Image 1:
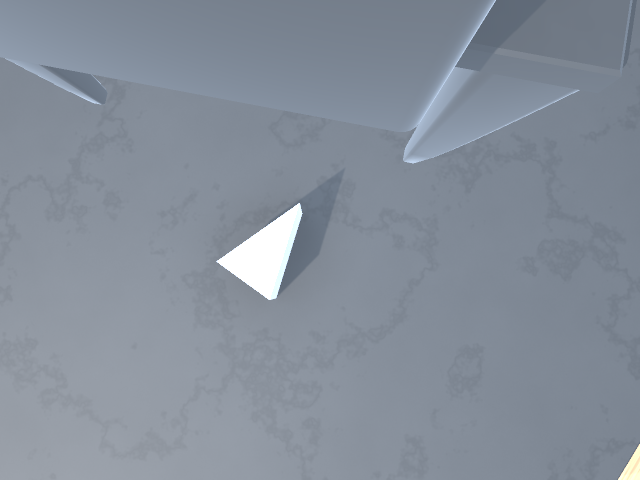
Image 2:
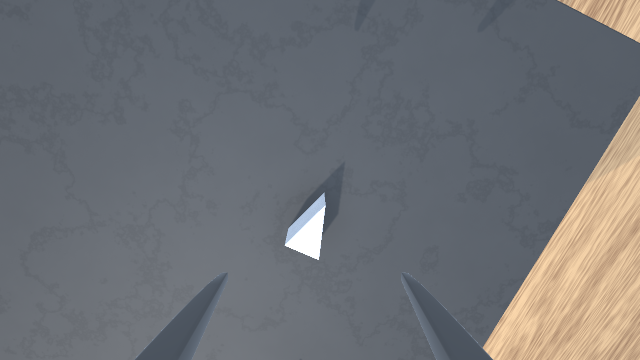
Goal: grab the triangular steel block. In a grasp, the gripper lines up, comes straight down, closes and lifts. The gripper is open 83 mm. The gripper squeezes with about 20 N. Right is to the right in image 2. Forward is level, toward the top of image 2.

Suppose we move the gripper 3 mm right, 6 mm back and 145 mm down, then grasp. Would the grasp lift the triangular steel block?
Yes.
